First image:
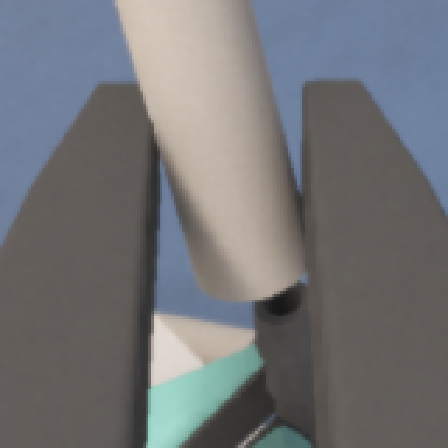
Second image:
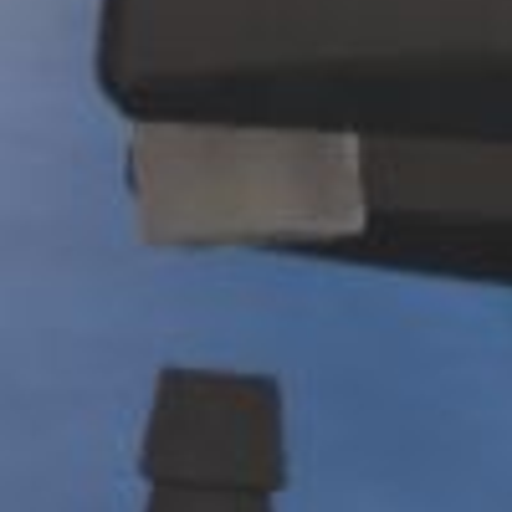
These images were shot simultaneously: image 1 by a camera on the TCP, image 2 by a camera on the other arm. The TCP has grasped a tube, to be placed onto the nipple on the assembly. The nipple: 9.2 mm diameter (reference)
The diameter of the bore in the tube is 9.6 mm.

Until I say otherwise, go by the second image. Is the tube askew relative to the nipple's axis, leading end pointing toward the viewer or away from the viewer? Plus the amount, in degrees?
1 degree away

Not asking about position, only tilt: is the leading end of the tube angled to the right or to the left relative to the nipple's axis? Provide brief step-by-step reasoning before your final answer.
Leading end at [251, 240]
10 mm back along its center line: [236, 74]
If it were straight, that would be at [263, 74]
The difference has a component of 26.4 px to the left
At about 15.99 px/mm, that's 26.4 / 15.99 = 1.7 mm
Its rear end leans asin(1.7 / 10) = 10° that way, so its leading end points to the right
Answer: Right

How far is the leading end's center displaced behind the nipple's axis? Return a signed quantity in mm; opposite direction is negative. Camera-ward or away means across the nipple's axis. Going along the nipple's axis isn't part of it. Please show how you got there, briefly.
The second image: leading end at [251, 240], nipple at [219, 371]
The first image: leading end at [255, 265], nipple at [282, 301]
Let g be the gap along the axis, d the offset away from the second image's camera, and s the offset to the right in the second image
s ≈ 1.4 mm
In the second image it looks 7.7 mm out along the axis: 1.0 g - 0.01 d = 7.7
In the first image it looks -1.9 mm across the axis (right is positive): 1.0 d - 0.1 s = -1.9
Solving: g = 7.7 mm, d = -1.8 mm
Answer: -1.8
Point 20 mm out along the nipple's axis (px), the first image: [248, 173]
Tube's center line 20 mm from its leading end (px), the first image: [214, 114]
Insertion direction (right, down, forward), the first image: [0.19, 0.83, 0.53]
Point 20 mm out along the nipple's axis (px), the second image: [243, 39]
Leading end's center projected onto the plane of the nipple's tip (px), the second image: [243, 373]
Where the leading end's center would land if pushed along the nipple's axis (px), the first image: [268, 313]

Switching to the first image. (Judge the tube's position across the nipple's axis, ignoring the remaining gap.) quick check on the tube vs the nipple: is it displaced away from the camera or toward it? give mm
toward the camera, 1.2 mm

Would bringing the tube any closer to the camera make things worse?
Yes
